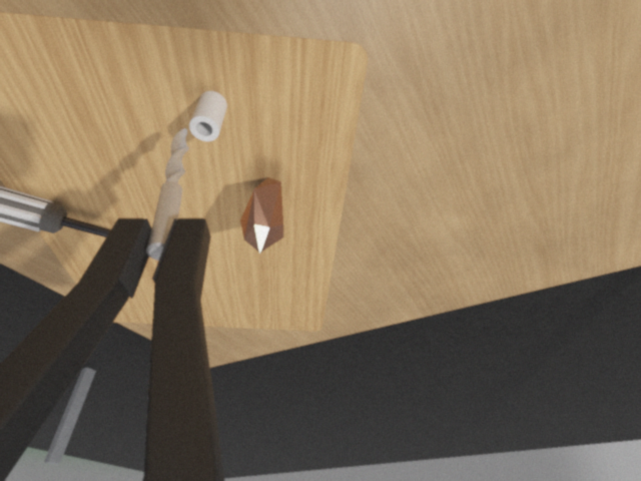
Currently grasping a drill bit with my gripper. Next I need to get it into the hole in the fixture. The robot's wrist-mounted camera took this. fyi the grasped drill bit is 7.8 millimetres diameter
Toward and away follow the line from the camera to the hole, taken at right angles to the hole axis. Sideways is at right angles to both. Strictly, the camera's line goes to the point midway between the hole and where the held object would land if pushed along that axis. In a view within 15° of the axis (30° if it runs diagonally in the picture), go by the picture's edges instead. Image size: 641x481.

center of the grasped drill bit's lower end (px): (182, 135)
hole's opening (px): (204, 129)
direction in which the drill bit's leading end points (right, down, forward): [-0.17, -0.66, 0.73]
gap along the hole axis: 5.4 mm
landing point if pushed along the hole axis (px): (185, 128)
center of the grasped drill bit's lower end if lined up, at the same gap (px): (202, 135)

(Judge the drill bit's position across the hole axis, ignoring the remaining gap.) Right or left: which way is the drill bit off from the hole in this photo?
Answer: It's off to the left.

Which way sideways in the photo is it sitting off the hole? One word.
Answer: left

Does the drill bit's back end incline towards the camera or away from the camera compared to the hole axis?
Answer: towards

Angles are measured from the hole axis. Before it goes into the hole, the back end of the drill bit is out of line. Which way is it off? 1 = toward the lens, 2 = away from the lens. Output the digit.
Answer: 1
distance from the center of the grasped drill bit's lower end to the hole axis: 9.3 mm
